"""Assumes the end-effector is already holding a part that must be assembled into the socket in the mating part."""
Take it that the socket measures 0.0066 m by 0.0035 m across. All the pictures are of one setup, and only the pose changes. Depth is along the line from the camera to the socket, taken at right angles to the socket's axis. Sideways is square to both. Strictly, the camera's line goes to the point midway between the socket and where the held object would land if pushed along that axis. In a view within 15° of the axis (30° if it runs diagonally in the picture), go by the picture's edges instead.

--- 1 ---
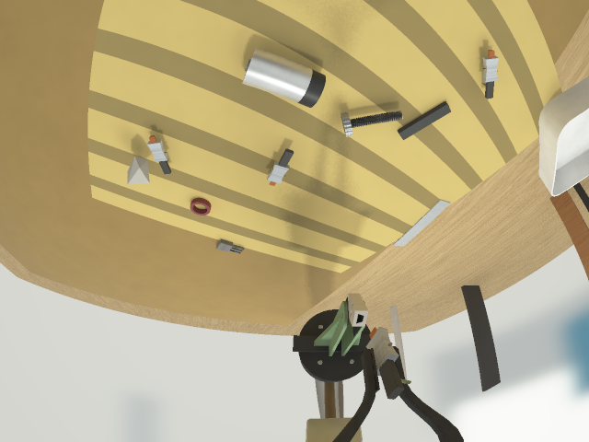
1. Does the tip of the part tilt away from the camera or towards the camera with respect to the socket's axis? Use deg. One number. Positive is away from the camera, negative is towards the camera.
+2
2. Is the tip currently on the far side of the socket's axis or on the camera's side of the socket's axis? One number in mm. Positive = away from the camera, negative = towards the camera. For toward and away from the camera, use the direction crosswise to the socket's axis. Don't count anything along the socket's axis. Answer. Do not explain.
-7
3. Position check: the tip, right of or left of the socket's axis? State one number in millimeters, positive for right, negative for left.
+4
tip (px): (374, 330)
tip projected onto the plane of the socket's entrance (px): (363, 307)

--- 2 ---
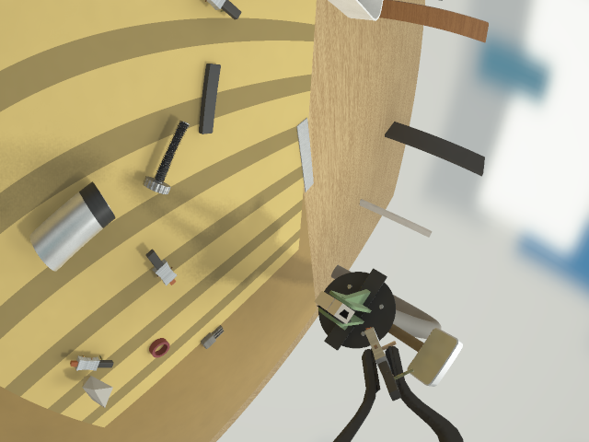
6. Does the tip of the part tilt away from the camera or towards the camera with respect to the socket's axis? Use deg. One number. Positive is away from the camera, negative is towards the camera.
+12
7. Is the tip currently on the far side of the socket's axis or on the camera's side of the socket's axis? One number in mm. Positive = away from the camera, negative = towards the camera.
+6
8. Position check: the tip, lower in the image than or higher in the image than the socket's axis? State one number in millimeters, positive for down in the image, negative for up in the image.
0
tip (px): (369, 330)
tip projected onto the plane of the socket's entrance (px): (350, 318)

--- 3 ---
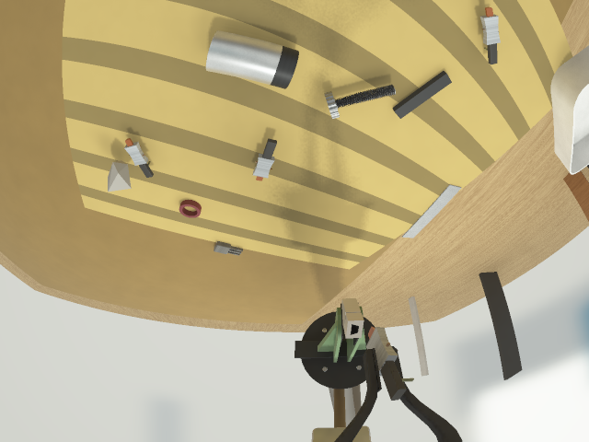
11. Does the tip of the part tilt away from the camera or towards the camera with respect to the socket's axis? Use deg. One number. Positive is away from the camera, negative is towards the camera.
-2
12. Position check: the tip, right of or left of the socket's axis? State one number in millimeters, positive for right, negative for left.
+8
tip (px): (371, 330)
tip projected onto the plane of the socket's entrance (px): (371, 327)

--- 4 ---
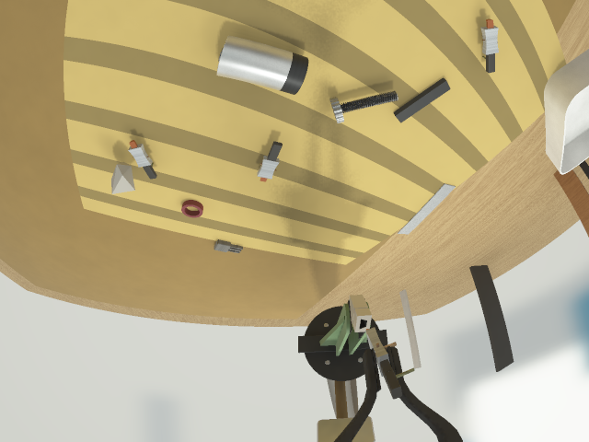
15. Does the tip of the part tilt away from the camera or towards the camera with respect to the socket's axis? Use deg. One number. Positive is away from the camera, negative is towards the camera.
+2
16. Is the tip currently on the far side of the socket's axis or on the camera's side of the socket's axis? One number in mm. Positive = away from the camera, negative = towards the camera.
-3
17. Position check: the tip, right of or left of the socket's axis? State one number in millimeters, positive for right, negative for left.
+1
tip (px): (369, 331)
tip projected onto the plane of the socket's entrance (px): (364, 318)

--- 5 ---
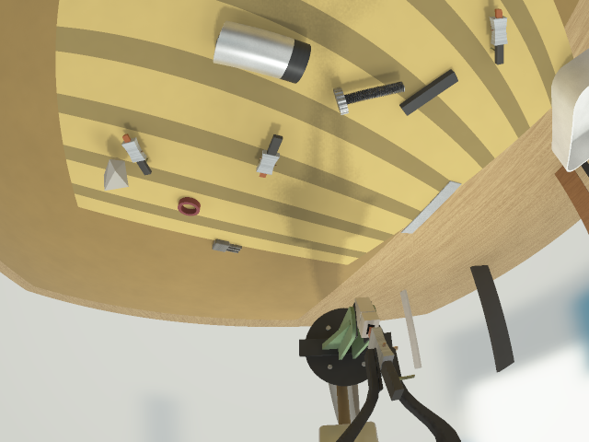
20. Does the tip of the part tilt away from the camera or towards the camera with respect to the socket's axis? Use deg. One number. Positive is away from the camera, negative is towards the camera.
0
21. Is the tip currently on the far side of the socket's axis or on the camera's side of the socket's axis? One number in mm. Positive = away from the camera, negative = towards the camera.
0
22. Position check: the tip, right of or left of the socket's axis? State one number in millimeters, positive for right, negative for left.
0
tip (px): (371, 330)
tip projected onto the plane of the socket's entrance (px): (370, 329)

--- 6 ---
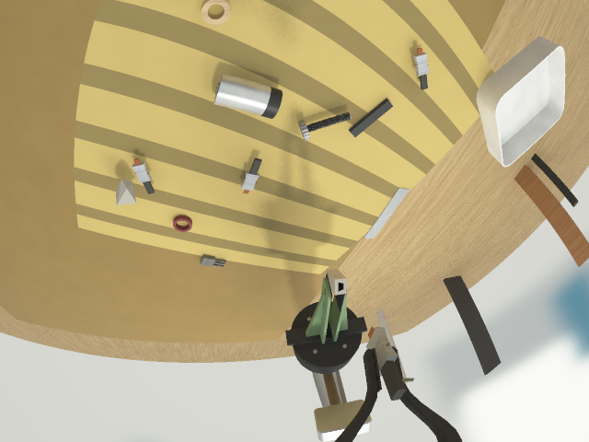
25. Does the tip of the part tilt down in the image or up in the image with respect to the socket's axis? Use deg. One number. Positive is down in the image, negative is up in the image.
-8
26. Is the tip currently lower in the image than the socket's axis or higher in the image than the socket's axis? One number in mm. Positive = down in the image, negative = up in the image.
+4
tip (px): (372, 330)
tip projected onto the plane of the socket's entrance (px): (340, 292)

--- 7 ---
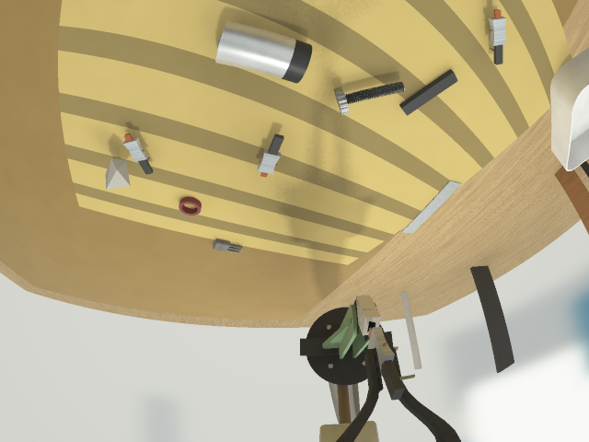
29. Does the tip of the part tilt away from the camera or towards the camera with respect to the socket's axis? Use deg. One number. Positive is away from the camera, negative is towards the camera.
+1
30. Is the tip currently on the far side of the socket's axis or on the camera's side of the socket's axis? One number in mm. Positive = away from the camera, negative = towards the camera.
+1
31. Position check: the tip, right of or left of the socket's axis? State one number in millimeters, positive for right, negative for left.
-1
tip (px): (371, 330)
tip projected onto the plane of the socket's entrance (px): (370, 328)

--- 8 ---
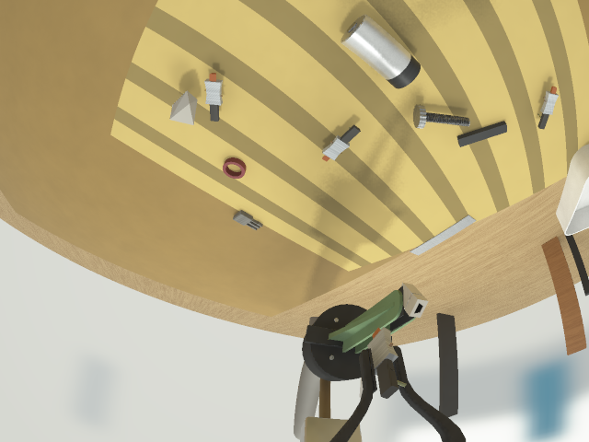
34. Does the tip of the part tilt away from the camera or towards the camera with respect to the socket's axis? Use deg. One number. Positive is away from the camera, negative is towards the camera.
+8
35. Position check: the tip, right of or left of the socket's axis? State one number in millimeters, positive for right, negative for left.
-26
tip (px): (377, 331)
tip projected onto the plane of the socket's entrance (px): (371, 318)
